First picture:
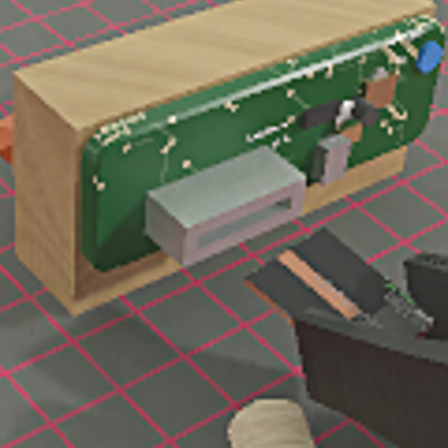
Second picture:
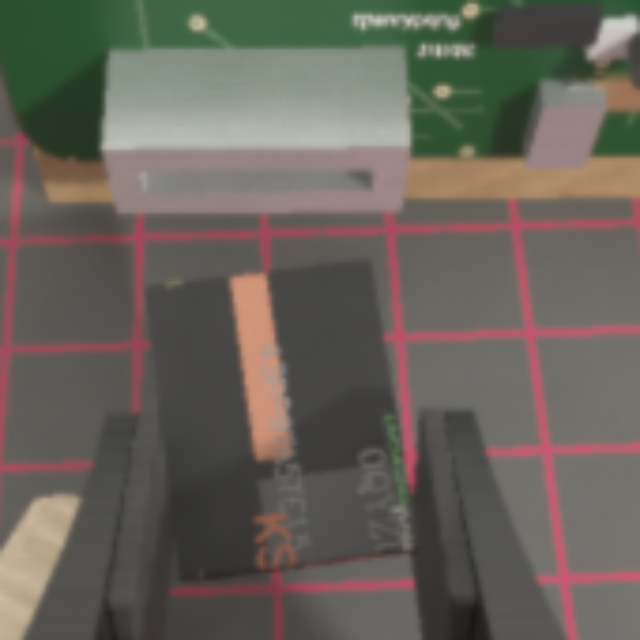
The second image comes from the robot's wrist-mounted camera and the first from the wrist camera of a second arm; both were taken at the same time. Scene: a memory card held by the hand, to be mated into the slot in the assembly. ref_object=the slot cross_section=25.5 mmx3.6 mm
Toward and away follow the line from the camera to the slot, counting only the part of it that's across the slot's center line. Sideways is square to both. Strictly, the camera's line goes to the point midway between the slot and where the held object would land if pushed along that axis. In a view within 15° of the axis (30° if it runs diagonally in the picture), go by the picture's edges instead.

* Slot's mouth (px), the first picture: x=246, y=221
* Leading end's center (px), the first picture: x=284, y=254
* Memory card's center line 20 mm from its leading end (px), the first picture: x=354, y=314
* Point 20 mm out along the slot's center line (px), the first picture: x=307, y=274
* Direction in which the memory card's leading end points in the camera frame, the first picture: [-0.67, -0.59, 0.44]
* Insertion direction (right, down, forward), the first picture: [-0.59, -0.54, 0.61]
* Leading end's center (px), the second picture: x=257, y=275
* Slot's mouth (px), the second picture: x=258, y=181
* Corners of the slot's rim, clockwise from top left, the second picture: x=140, y=171, x=374, y=169, x=372, y=191, x=144, y=193
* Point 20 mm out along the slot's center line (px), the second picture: x=257, y=336
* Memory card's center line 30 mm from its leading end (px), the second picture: x=297, y=547
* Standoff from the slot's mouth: 12.5 mm
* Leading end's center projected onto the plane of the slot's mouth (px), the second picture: x=258, y=181
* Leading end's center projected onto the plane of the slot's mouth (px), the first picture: x=246, y=221
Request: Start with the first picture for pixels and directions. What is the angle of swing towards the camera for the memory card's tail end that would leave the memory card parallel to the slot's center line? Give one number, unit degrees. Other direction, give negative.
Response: 11.0
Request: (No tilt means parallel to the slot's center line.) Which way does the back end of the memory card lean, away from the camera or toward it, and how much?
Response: Away from the camera, 11.0 degrees.
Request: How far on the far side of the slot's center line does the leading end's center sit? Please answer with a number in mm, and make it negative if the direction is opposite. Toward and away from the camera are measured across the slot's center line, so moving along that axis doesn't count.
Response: 0.0
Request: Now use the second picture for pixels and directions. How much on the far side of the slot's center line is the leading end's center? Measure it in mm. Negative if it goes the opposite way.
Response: -0.1
